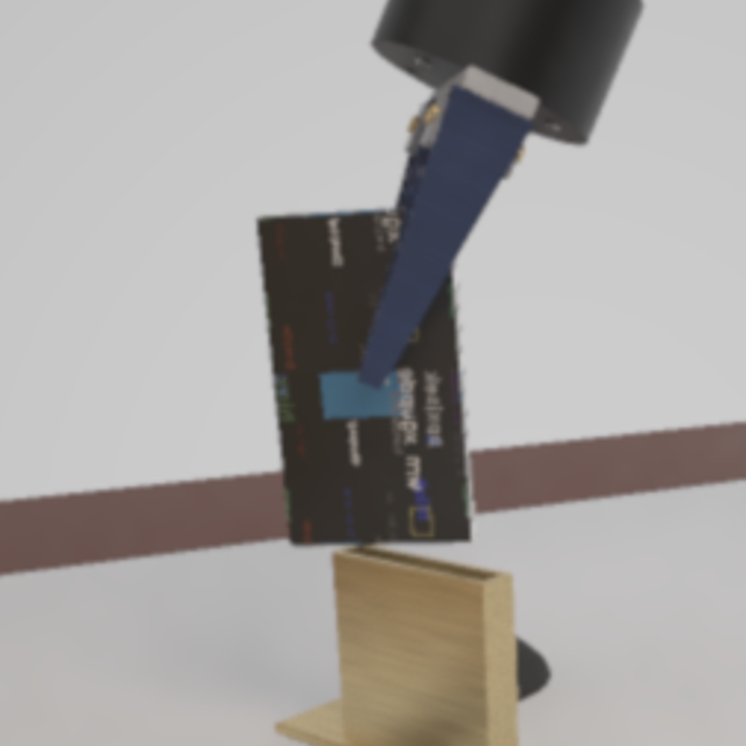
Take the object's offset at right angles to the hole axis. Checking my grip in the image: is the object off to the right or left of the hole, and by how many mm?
Left, 11.9 mm
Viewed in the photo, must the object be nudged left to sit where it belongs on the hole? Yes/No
No
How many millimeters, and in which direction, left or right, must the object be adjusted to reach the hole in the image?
11.9 mm, right
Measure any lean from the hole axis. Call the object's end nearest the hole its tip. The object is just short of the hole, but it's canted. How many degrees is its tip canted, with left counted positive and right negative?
-2°
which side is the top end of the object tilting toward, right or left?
left
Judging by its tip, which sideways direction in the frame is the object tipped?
Right
